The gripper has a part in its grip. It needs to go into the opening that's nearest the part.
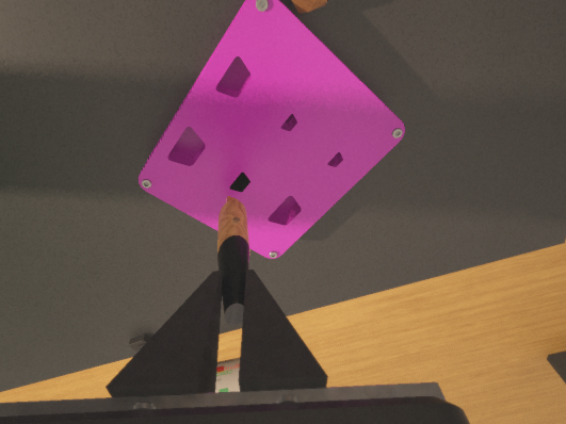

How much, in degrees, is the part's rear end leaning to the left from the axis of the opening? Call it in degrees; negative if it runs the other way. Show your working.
Tip at (232, 205)
50 mm back along its center line: (233, 270)
If it were straight, that would be at (228, 267)
The difference has a component of 5.6 px to the right
At about 2.32 px/mm, that's 5.6 / 2.32 = 2.4 mm
Its rear end leans asin(2.4 / 50) = 3° that way, so its tip points to the left
=> -3
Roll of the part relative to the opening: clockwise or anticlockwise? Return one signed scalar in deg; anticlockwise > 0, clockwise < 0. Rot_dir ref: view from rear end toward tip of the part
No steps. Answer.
+28
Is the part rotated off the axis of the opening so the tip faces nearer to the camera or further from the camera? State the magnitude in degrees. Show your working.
Tip at (232, 205)
50 mm back along its center line: (233, 270)
If it were straight, that would be at (228, 267)
The difference has a component of 2.6 px further from the camera
At about 1.67 px/mm, that's 2.6 / 1.67 = 1.6 mm
Its rear end leans asin(1.6 / 50) = 2° that way, so its tip points nearer to the camera
=> 2° nearer
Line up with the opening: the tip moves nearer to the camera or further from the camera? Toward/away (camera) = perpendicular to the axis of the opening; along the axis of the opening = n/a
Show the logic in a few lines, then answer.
Tip at (232, 205), opening at (240, 183)
Gap along the axis ≈ 9.5 mm
Pushed straight in, it lands at (232, 196)
Its miss has a component of 12.9 px further from the camera
Scale that way ≈ 1.53 px/mm
Offset = 12.9 / 1.53 = 8.4 mm
=> Nearer
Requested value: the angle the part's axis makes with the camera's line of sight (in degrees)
35
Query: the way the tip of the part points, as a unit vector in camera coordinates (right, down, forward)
[-0.11, -0.63, 0.77]
